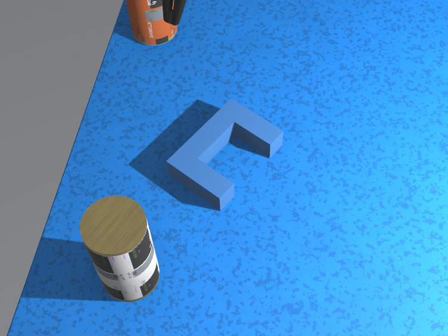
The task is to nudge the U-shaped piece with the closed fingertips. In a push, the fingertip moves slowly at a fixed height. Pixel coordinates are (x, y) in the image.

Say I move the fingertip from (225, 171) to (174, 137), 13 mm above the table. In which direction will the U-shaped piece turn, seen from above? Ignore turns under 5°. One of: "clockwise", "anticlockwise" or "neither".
clockwise
